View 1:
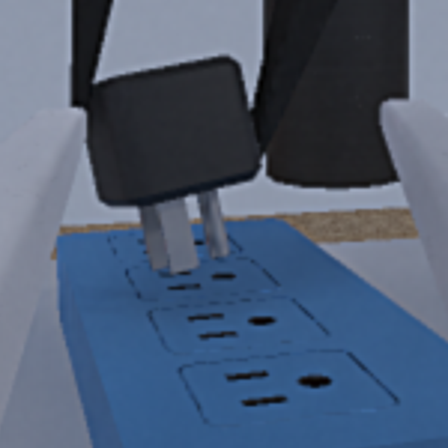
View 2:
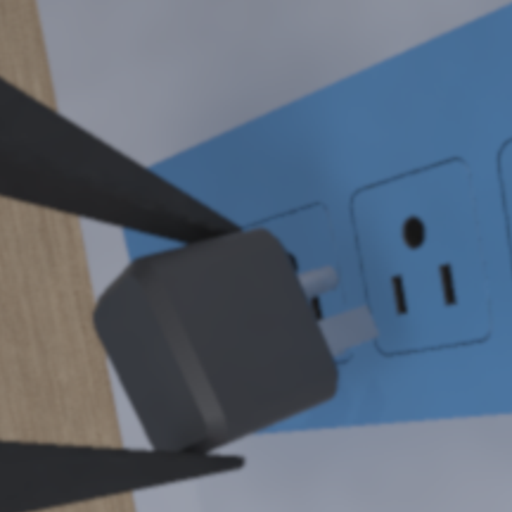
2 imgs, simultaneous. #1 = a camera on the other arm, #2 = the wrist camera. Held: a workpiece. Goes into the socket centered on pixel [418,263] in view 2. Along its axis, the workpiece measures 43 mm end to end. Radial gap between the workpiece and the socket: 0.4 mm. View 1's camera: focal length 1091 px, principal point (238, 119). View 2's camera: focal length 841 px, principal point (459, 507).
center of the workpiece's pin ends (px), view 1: (196, 264)
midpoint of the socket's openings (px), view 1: (235, 323)
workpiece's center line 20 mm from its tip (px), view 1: (177, 175)
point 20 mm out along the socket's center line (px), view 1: (232, 230)
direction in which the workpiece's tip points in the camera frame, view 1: [0.21, 0.98, 0.01]
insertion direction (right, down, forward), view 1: [0.03, 0.99, 0.12]
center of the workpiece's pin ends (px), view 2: (344, 305)
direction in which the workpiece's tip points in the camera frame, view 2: [0.68, -0.40, 0.62]
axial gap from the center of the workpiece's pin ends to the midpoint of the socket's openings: 10.3 mm
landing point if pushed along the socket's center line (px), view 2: (379, 301)
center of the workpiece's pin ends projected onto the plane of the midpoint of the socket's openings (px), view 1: (197, 309)
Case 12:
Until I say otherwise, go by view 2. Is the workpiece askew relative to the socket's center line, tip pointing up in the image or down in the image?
up
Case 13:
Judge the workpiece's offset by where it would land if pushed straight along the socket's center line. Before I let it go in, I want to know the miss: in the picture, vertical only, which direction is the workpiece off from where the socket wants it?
Down
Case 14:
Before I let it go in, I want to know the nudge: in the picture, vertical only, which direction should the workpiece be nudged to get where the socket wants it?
Up
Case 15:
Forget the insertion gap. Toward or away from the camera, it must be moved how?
Toward the camera
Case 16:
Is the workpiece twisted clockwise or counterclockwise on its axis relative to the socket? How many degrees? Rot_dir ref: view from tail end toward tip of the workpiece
11° counterclockwise
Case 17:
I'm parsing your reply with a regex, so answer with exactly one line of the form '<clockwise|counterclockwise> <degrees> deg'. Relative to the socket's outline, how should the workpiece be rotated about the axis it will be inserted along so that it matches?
clockwise 11 deg
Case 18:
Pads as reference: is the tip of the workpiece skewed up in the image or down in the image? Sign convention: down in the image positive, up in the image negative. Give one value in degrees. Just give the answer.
-24
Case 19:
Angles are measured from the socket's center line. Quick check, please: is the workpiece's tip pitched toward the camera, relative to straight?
Yes
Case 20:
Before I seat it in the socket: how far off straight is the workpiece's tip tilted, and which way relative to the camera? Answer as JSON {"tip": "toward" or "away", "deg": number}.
{"tip": "toward", "deg": 8}
